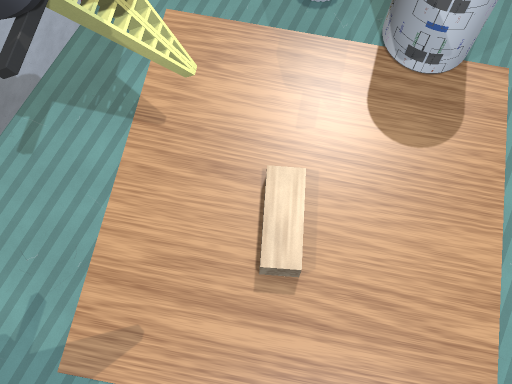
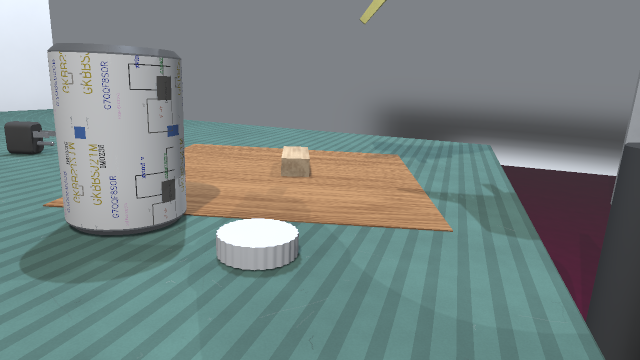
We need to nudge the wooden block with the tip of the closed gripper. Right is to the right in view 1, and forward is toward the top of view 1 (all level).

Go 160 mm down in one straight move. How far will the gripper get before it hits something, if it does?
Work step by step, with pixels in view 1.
Path of the gripper's tip: [191, 71] to [203, 189]
Height above the table: 154 mm to -6 mm
After 152 mm, a finger hits the table at [200, 185].
Answer: About 152 mm
